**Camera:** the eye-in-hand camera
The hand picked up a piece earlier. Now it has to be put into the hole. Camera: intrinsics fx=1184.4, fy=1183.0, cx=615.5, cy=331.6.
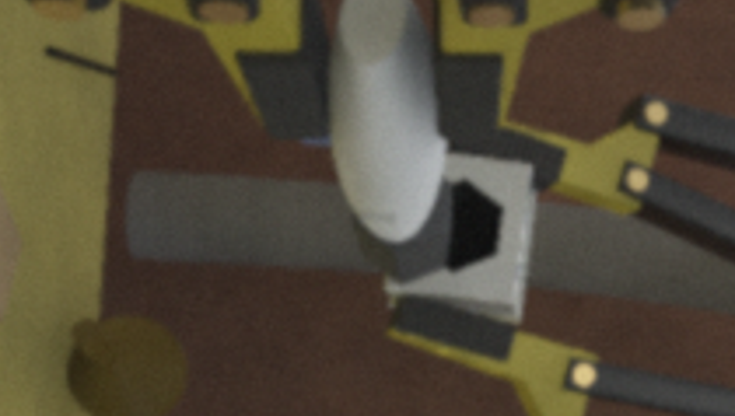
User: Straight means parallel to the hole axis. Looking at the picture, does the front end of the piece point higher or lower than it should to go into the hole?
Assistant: lower
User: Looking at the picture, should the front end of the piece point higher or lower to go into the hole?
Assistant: higher
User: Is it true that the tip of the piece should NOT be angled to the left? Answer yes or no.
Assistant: yes
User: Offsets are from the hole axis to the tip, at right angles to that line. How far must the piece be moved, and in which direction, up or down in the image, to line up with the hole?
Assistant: 4 mm up
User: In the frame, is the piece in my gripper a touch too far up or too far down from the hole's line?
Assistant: down
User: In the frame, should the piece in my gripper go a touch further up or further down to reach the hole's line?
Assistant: up
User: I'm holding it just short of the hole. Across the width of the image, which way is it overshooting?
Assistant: To the left.
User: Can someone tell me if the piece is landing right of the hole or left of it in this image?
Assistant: It's landing left of it.
